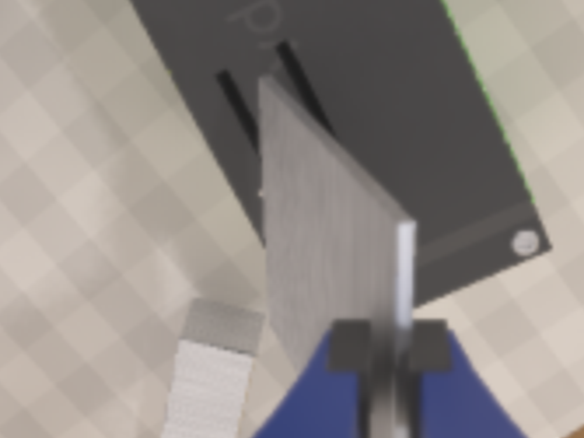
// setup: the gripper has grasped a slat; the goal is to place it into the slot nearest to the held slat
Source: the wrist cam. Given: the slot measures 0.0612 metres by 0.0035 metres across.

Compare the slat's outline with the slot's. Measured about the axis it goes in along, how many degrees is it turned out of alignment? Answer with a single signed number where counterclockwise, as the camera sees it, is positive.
-25 degrees
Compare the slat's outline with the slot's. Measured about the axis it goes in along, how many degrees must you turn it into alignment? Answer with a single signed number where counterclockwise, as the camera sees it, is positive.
+25 degrees
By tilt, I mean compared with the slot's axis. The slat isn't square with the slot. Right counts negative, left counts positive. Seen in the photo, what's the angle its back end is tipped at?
-21°
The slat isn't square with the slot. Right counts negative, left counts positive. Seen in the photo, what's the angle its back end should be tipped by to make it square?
21°
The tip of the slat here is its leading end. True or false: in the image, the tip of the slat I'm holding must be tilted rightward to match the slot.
True
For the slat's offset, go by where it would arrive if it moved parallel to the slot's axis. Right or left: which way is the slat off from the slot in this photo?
It's off to the left.
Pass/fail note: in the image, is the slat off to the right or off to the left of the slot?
Off to the left
